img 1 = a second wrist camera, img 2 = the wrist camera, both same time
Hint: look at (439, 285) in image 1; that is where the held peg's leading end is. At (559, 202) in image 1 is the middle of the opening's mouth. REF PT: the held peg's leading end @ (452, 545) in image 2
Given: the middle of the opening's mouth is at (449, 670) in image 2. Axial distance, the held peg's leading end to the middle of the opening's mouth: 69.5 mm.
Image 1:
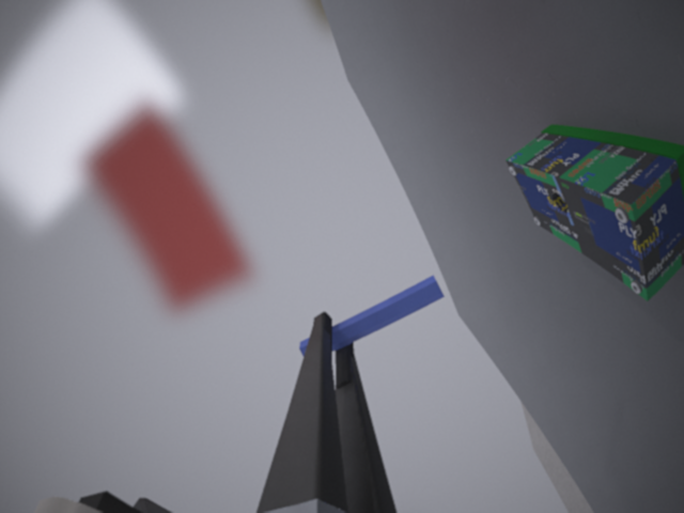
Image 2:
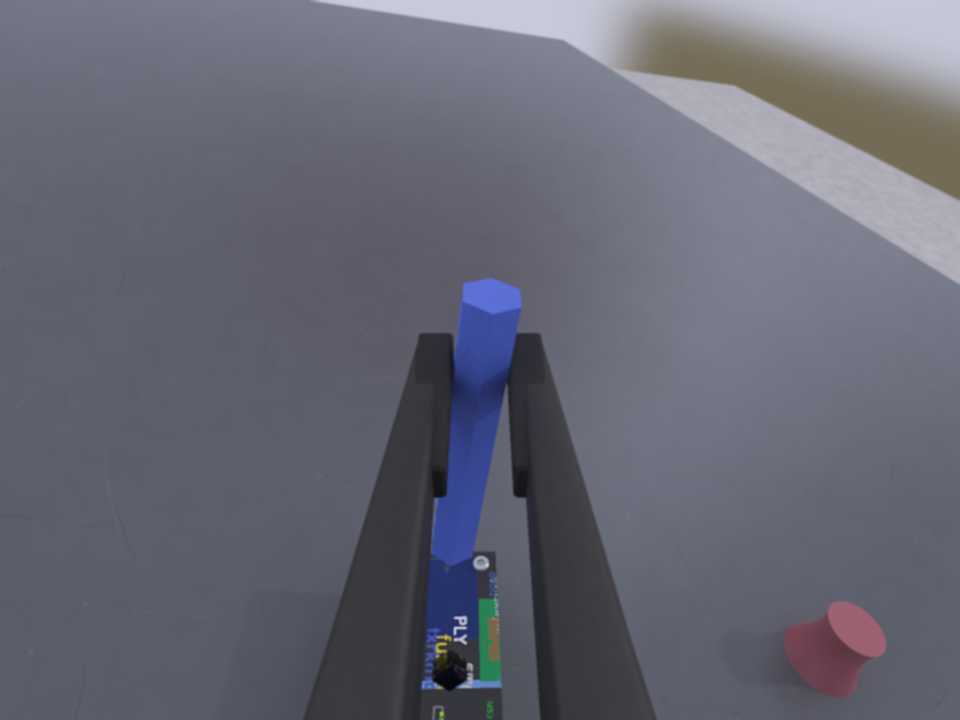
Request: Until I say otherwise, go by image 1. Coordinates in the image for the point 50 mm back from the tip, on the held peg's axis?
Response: (342, 334)
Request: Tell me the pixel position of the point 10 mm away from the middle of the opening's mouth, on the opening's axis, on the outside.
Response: (544, 214)
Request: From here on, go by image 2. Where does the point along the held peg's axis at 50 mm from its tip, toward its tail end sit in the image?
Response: (477, 389)
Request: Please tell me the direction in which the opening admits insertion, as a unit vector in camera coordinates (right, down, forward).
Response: [0.00, 0.78, 0.63]
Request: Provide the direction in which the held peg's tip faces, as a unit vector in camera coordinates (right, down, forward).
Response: [-0.12, 0.78, 0.62]
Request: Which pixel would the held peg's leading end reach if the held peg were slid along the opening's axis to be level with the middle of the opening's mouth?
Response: (458, 674)
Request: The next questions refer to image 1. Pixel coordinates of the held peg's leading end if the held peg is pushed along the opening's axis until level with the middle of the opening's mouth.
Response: (559, 198)
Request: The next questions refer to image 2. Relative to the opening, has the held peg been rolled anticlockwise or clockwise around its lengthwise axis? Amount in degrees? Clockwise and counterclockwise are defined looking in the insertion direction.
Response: Clockwise, 1.0°
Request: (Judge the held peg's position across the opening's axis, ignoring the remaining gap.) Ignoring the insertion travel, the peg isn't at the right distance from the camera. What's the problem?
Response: It's too close to the camera.
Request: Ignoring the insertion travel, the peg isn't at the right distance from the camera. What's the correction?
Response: Move it farther from the camera.
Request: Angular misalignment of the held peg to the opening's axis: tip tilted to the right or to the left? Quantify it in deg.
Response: Left, 7.0°
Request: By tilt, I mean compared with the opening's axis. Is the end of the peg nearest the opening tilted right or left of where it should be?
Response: left
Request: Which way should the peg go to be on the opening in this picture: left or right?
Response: left
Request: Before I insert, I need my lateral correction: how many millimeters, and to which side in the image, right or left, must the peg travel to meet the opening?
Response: 2.7 mm, left
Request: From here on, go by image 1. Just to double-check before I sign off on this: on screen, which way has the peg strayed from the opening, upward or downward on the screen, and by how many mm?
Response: Upward, 1.7 mm
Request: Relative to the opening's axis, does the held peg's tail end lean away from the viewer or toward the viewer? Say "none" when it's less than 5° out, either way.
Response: none
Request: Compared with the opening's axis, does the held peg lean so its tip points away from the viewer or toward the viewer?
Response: Away
